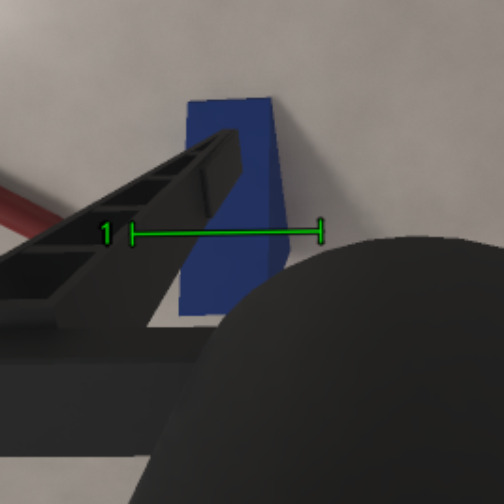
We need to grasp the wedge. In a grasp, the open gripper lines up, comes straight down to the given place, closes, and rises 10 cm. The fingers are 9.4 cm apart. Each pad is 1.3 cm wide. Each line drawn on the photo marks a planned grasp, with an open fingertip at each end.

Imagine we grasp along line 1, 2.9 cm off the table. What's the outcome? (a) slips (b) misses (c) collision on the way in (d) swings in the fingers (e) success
e
